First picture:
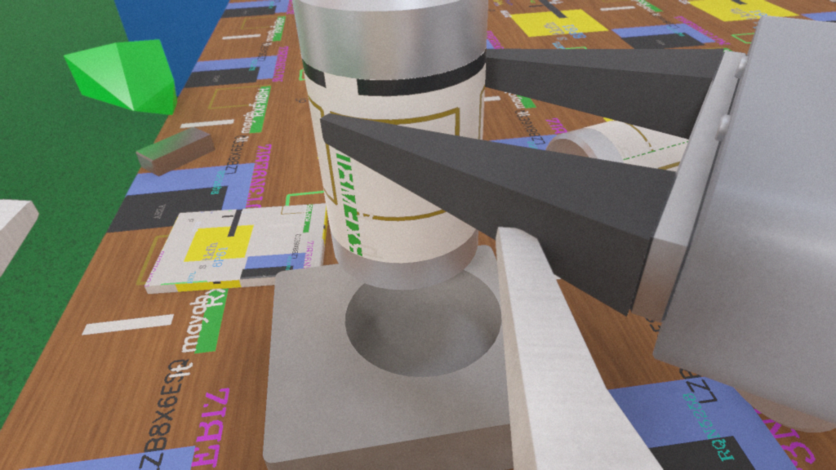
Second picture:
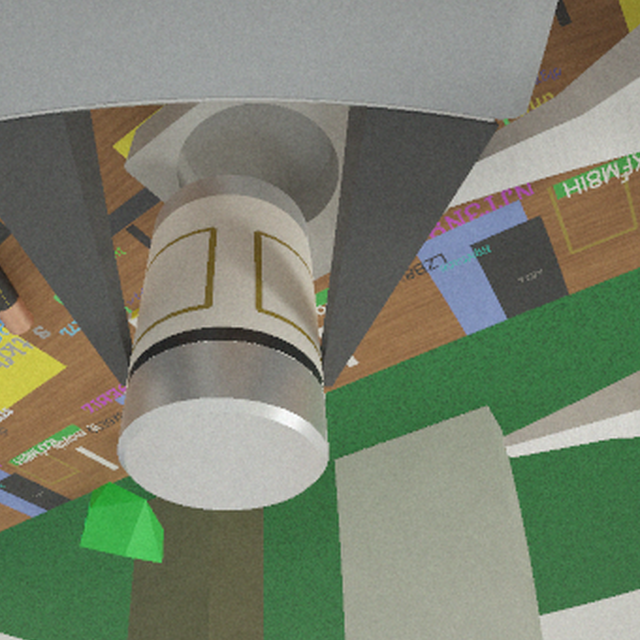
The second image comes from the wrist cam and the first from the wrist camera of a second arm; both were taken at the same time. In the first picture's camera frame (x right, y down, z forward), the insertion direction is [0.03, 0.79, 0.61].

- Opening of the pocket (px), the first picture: (423,313)
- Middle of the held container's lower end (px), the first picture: (406,244)
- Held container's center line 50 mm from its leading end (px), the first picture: (398,114)
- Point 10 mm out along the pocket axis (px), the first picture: (422,293)
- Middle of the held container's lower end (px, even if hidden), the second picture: (230,235)
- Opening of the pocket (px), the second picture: (258,174)
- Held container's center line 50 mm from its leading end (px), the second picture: (226,346)
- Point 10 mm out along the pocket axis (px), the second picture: (258,189)
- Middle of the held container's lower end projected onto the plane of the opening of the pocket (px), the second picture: (232,200)
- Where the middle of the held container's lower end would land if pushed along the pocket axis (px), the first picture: (408,287)
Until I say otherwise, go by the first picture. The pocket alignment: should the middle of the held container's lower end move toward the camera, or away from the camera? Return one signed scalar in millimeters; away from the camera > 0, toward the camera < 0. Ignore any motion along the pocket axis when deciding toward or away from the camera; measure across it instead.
-13.8
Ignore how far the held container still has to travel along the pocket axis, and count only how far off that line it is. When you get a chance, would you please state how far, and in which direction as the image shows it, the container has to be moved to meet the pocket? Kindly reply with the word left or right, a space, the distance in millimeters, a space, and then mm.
right 4.8 mm
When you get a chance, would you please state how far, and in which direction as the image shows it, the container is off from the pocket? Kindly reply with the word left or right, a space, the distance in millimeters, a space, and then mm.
left 4.8 mm
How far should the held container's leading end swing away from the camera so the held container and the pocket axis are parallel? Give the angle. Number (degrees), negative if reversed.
0
